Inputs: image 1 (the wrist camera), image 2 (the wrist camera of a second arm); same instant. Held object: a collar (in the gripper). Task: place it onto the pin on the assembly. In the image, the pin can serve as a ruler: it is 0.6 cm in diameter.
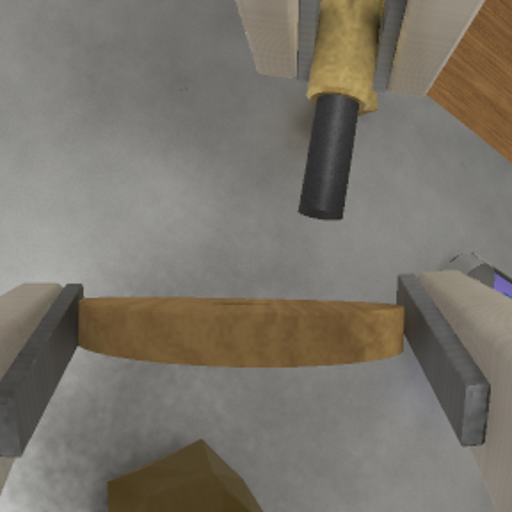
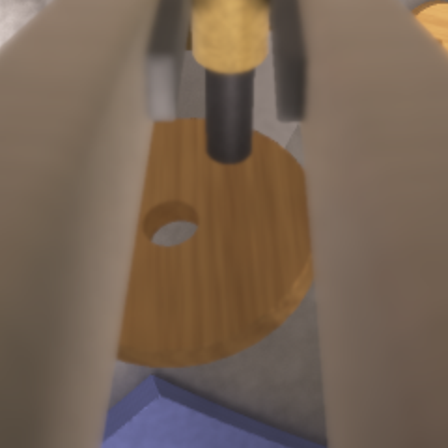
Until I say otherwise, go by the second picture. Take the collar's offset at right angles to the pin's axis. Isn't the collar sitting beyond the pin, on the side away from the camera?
No
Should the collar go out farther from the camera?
Yes
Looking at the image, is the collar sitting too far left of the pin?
Yes
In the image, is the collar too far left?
Yes
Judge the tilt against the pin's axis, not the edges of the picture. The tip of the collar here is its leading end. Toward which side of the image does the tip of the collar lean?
Left
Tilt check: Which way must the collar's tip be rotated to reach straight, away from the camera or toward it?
The tip must be rotated 7° away from the camera.
